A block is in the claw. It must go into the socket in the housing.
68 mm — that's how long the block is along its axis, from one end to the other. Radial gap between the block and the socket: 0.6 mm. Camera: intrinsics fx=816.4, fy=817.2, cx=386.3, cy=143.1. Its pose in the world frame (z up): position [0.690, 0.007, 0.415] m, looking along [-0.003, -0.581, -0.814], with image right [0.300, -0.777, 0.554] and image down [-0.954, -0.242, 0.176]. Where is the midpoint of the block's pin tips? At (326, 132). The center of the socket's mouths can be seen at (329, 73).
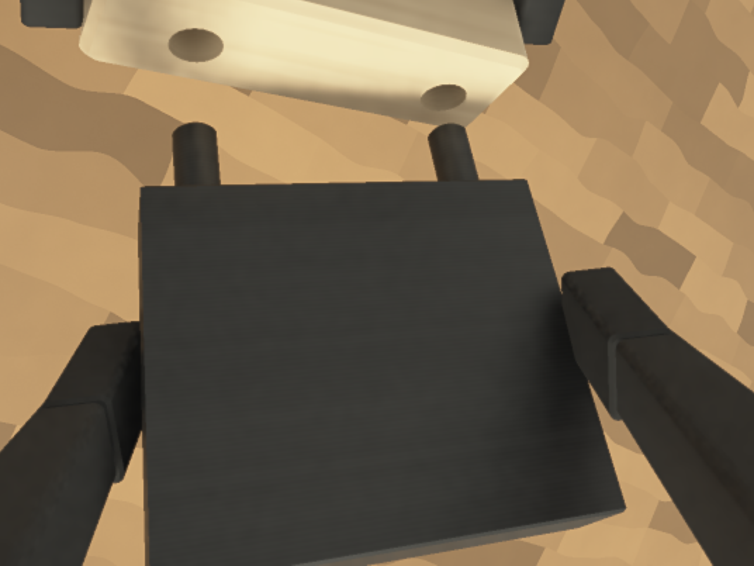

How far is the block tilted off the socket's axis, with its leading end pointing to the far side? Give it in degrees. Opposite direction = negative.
0.1
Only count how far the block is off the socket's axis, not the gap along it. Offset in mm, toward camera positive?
-10.3 mm
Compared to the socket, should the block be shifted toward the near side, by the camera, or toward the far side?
Toward the near side, 10.3 mm.
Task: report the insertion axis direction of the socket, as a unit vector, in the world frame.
[0.78, 0.00, -0.63]
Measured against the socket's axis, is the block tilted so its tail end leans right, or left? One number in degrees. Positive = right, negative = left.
3.4
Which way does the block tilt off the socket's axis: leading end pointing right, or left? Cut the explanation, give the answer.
Left
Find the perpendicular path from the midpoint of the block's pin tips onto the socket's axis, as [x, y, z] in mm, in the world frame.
[5.7, 5.3, 7.0]
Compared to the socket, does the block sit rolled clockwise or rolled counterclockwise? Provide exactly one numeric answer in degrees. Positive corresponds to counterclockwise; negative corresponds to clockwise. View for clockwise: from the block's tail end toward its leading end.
12.1
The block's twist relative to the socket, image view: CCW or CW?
CCW
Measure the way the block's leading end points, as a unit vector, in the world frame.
[0.75, 0.04, -0.66]
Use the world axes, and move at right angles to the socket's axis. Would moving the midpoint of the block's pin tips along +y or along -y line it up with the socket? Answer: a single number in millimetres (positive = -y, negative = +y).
-5.3
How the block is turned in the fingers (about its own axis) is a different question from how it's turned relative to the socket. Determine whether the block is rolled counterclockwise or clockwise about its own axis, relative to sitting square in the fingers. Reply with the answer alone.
Clockwise
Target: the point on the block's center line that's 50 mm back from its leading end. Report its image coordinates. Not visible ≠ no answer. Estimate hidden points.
(374, 421)
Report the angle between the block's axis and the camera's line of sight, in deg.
57.9 degrees
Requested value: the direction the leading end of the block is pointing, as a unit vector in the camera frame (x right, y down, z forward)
[-0.18, -0.84, 0.51]
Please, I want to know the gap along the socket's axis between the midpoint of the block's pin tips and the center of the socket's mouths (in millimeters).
5.0 mm
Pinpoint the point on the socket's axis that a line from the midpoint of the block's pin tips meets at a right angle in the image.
(331, 98)
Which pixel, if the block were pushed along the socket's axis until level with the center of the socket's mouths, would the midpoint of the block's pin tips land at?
(324, 108)
